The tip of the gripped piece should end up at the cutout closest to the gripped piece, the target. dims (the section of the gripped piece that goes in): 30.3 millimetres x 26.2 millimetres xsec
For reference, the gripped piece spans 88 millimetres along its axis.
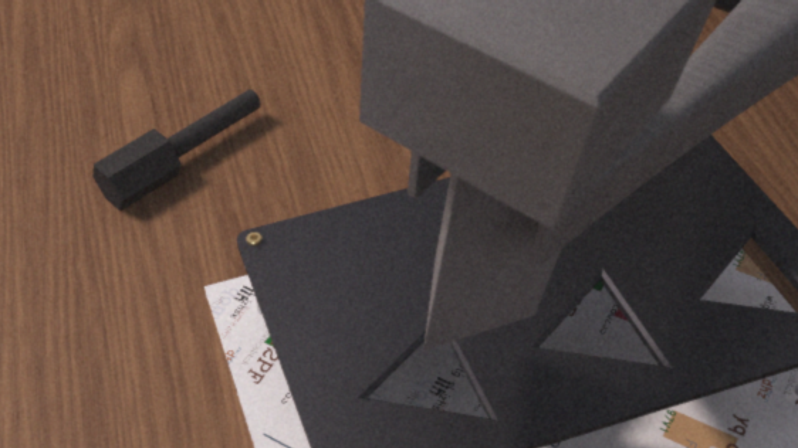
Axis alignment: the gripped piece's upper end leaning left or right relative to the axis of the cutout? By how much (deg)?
2° right
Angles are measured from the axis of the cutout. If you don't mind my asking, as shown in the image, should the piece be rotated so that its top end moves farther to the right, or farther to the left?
Its top end should move 2° farther to the left.
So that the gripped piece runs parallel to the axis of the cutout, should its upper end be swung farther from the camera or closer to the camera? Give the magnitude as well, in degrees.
3° farther
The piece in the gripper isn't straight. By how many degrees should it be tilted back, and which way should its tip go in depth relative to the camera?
3°, tip toward the camera
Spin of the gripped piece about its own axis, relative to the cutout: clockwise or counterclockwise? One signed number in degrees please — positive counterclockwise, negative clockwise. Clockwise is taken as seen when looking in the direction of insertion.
+32
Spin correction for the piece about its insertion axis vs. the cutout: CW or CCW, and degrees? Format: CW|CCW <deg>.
CW 32
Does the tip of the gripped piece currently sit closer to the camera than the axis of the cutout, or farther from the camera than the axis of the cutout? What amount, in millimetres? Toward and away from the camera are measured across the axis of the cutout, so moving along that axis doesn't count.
3 mm farther
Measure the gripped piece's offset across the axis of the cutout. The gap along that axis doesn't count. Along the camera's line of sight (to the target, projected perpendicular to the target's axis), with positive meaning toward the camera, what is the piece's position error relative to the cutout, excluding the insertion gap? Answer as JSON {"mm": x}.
{"mm": -3}
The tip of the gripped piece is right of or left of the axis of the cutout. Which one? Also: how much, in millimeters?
5 mm right
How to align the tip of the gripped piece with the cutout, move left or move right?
Left
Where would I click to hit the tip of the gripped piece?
(464, 305)
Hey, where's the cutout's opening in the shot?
(432, 375)
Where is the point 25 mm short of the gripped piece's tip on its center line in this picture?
(481, 241)
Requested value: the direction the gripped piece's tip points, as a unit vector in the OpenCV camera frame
[0.03, 0.50, 0.87]
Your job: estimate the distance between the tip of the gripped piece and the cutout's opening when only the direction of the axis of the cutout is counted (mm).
29
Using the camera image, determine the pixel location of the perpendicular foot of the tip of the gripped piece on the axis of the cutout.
(442, 312)
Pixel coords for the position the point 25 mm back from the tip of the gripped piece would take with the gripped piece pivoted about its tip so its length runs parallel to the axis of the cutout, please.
(478, 236)
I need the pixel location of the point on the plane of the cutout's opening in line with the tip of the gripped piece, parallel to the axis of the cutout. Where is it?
(451, 369)
